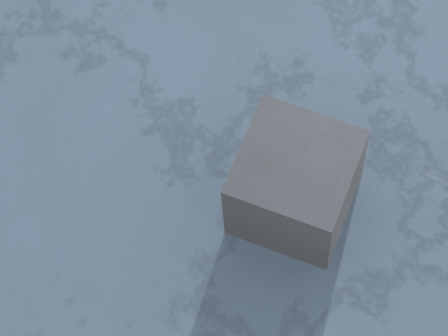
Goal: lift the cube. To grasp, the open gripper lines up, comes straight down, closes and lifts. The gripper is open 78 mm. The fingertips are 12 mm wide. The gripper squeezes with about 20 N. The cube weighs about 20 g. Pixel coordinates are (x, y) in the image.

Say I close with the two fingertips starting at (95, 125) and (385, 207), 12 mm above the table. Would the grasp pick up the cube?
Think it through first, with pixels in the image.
Way in: clear.
The fingers overlap it by 17 mm from their tips.
Width at the pads: 27 mm
Once gripped, the pads press on it head-on.
Weight: about 20 g
Center of mass: (295, 183), 1 mm horizontally from the middle of where it's gripped
The pads can hold that.
Answer: Yes.
